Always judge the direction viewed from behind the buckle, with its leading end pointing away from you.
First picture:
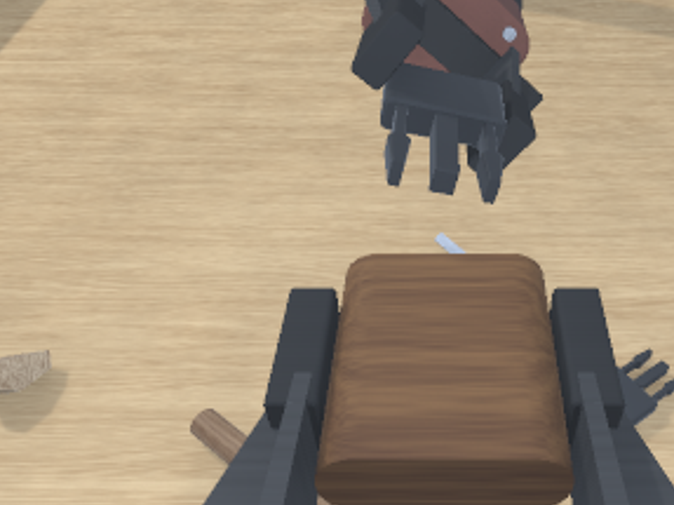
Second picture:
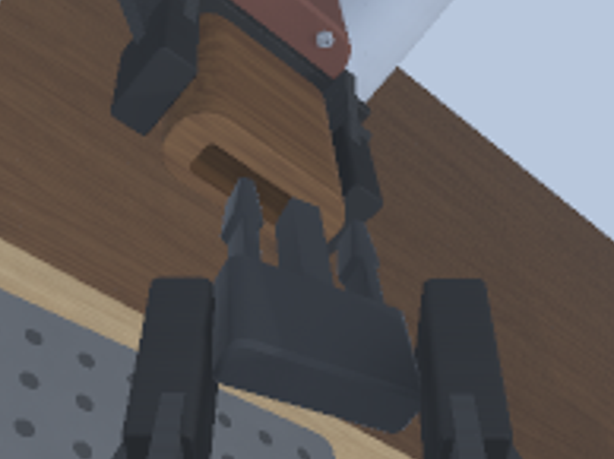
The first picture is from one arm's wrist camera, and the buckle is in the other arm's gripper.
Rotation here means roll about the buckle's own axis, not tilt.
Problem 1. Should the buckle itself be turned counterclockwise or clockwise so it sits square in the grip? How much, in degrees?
28° counterclockwise

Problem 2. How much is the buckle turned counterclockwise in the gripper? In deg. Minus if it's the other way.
-28
